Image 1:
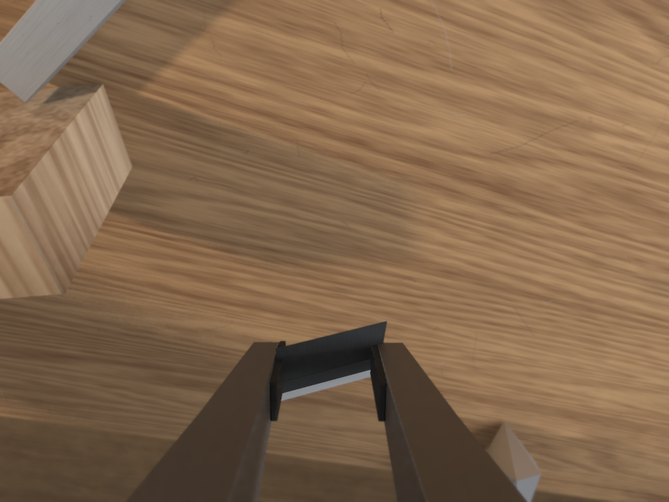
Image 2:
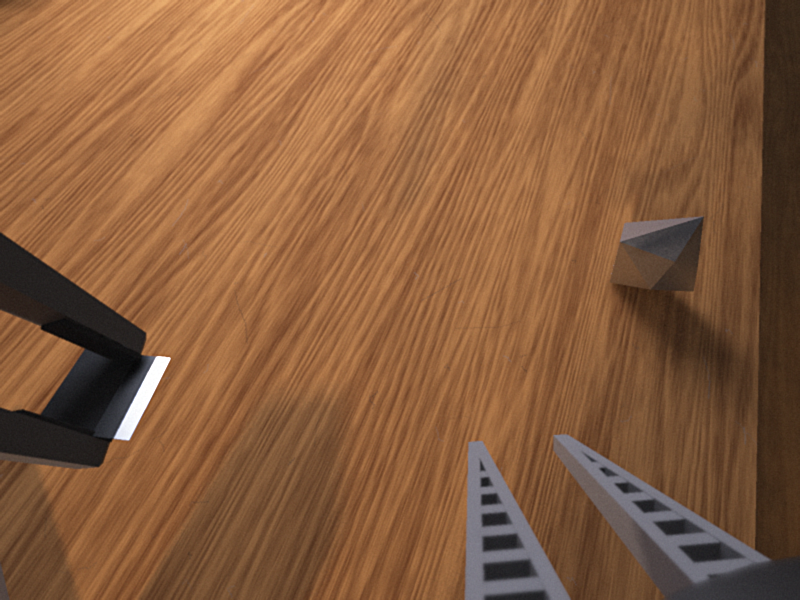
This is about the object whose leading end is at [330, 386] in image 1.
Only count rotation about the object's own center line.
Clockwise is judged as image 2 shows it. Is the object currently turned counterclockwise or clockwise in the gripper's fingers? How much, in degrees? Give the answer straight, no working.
17.4° clockwise

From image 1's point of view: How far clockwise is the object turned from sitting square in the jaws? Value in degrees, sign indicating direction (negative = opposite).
-17.4

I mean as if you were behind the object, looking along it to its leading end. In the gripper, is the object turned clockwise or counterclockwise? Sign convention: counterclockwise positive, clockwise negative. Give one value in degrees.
17.4

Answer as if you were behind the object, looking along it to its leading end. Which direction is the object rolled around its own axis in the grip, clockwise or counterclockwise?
Counterclockwise

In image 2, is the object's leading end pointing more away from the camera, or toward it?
Toward
